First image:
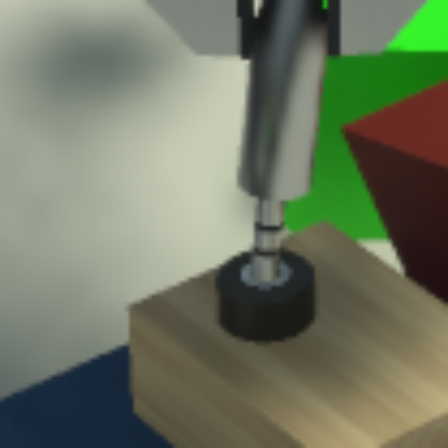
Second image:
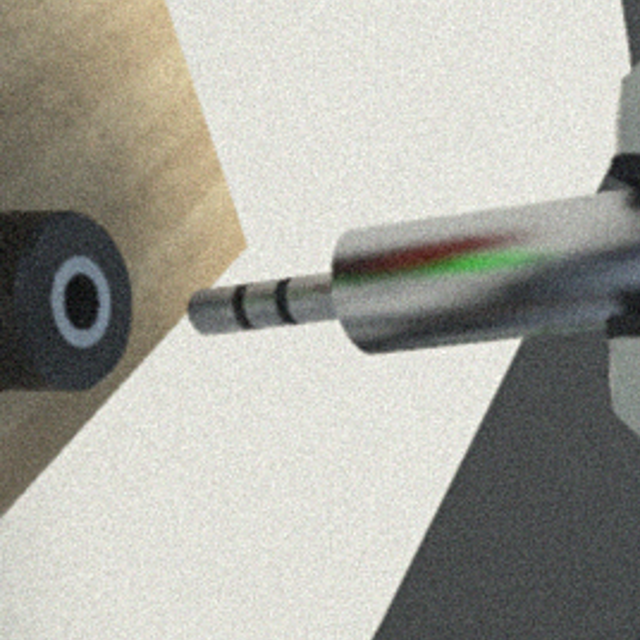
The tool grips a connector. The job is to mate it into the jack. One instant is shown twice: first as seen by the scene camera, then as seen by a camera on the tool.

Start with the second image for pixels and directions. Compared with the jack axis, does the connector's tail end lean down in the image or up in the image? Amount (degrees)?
up, 7 deg
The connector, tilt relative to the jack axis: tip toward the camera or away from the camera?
away
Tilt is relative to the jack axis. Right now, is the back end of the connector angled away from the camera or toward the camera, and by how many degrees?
Toward the camera, 3 degrees
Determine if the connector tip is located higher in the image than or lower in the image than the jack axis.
lower
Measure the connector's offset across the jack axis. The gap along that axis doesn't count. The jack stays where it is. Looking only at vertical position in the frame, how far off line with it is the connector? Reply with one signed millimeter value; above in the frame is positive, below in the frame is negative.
-0.8 mm
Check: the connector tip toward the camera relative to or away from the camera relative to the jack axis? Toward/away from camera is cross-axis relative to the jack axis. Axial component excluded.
away
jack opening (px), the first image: [265, 273]
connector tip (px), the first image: [263, 279]
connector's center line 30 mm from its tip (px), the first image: [286, 69]
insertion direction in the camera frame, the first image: [-0.06, 0.89, 0.46]
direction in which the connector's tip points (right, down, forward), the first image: [-0.16, 0.91, 0.37]
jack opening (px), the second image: [81, 301]
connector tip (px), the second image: [197, 313]
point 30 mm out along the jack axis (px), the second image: [486, 304]
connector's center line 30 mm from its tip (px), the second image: [571, 265]
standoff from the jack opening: 4.3 mm
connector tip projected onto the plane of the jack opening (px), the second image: [144, 313]
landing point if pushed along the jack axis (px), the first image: [264, 306]
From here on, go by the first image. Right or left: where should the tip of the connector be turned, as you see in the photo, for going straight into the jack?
right
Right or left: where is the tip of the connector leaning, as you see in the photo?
left
